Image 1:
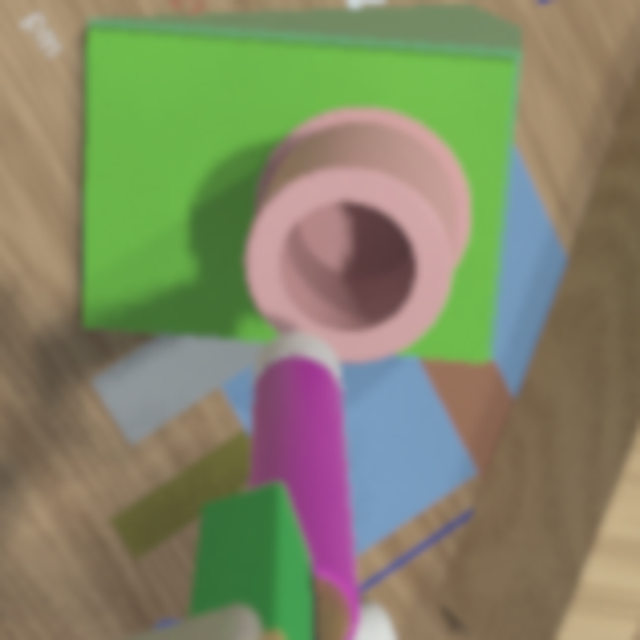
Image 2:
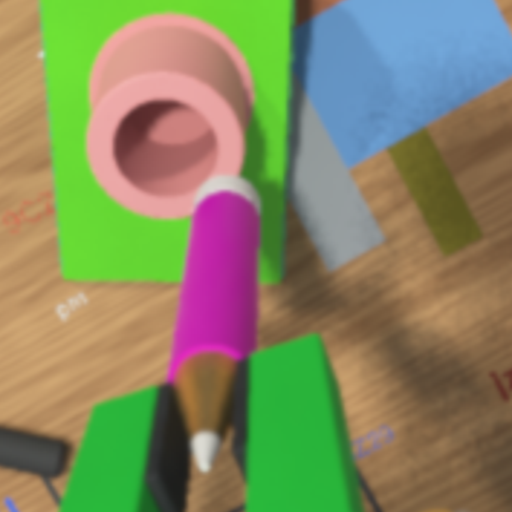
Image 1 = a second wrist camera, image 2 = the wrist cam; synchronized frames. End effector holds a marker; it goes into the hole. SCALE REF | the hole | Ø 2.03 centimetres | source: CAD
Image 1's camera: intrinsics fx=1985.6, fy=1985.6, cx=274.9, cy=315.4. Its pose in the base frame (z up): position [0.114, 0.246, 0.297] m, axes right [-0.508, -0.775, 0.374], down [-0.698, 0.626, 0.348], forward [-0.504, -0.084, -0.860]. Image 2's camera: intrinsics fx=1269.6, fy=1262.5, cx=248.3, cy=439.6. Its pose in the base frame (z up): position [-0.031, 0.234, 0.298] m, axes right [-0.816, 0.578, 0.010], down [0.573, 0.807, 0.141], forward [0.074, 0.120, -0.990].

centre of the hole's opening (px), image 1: [347, 267]
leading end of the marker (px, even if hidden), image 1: [296, 370]
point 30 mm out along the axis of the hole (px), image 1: [327, 341]
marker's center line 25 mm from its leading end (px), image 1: [298, 440]
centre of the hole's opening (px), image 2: [165, 149]
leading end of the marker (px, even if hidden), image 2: [227, 205]
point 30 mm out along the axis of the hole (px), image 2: [156, 221]
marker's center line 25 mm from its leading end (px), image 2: [222, 255]
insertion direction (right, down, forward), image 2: [0.00, -0.60, 0.80]
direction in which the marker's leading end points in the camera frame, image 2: [0.01, -0.50, 0.86]
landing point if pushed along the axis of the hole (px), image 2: [228, 177]
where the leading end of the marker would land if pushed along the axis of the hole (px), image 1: [305, 340]

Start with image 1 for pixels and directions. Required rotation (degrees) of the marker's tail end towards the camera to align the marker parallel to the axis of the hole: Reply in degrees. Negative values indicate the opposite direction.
-2

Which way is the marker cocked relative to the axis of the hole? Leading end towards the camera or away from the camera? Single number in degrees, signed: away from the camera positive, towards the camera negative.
2

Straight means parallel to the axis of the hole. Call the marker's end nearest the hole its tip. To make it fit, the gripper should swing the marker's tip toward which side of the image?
Right

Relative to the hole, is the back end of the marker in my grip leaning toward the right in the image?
Yes

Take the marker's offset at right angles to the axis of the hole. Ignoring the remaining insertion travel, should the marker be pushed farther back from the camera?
No.

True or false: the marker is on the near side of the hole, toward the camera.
False
